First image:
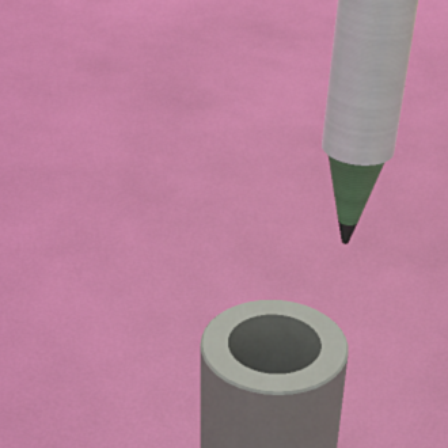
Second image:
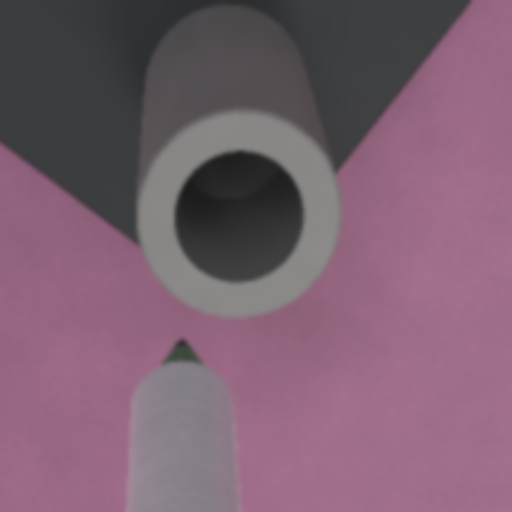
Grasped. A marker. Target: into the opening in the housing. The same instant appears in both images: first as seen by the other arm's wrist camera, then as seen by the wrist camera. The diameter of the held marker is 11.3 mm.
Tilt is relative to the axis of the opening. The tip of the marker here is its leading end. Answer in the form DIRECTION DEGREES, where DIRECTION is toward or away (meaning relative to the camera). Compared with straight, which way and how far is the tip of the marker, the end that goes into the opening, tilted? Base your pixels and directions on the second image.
toward 3

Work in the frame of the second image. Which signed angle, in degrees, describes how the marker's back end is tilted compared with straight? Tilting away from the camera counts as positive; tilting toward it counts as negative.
+3°

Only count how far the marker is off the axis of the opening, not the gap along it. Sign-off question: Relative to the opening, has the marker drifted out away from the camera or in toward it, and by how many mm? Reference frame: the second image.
Out away from the camera, 8.3 mm

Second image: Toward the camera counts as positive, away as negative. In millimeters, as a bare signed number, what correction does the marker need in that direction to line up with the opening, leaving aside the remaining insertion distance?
8.3
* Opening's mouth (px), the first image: (274, 343)
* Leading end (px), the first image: (345, 242)
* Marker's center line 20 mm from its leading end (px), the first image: (360, 129)
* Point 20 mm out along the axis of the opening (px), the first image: (280, 247)
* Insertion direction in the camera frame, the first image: [-0.05, 0.76, 0.65]
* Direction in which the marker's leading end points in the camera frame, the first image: [-0.08, 0.79, 0.61]
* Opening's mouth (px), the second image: (239, 218)
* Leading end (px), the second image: (181, 343)
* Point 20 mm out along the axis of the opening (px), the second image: (244, 272)
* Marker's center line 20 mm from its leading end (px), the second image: (182, 422)
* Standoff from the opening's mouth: 18.8 mm
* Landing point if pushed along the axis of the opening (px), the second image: (181, 288)
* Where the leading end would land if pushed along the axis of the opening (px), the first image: (335, 331)

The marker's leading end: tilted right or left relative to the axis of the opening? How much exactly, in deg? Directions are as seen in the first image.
1° left
